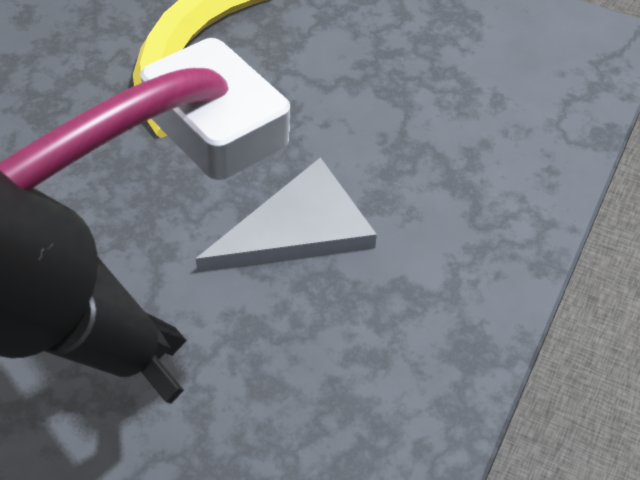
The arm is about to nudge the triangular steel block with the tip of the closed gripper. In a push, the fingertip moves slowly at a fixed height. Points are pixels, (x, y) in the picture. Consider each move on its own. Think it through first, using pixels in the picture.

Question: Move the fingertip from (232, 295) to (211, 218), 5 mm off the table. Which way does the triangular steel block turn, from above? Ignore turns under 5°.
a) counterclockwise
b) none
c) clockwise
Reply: Center of mass: (298, 222)
Looking along the push, its line passes 49 mm left of the center of mass.
Pushing on the left turns it clockwise.
Answer: c

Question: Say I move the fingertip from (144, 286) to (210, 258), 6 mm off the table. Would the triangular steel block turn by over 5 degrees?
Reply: Center of mass: (298, 222)
Looking along the push, its line passes 1 mm left of the center of mass.
That leaves almost no lever to turn it.
Answer: No.
